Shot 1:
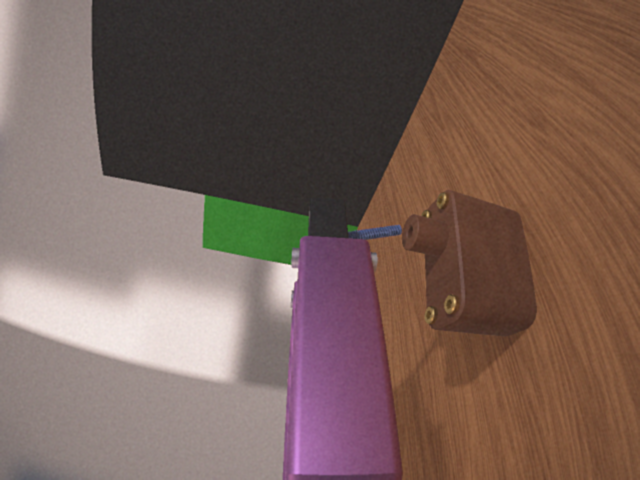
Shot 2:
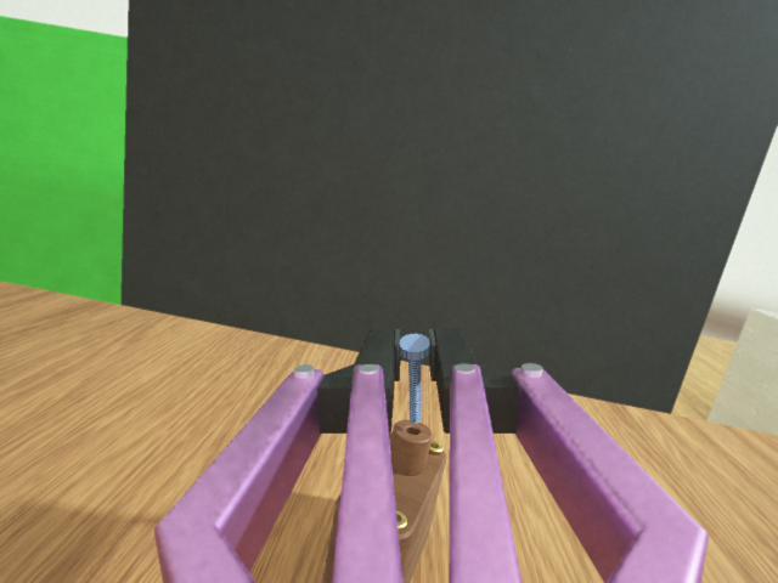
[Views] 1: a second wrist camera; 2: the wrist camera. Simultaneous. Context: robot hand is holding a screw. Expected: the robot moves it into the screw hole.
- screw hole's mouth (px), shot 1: (409, 231)
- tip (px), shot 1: (399, 229)
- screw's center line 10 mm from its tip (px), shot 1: (374, 233)
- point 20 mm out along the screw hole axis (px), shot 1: (358, 220)
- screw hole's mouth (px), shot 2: (412, 429)
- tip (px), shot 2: (415, 419)
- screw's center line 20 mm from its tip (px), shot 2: (414, 373)
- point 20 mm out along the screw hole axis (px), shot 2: (424, 376)
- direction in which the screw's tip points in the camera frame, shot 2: [0.03, 0.87, 0.50]
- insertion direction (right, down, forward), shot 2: [-0.17, 0.95, 0.25]
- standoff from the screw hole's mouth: 0.4 cm
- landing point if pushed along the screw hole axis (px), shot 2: (412, 430)
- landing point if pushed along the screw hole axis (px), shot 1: (409, 232)
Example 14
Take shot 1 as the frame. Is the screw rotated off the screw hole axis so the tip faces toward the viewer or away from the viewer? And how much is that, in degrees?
6° away
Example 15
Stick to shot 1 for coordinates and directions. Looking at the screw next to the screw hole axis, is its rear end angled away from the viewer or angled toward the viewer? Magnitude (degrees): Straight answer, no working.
6° toward
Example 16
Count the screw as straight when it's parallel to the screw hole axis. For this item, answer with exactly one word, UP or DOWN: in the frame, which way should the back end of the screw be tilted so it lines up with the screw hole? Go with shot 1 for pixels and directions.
UP
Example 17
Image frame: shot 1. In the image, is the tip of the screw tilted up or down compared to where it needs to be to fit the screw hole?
up
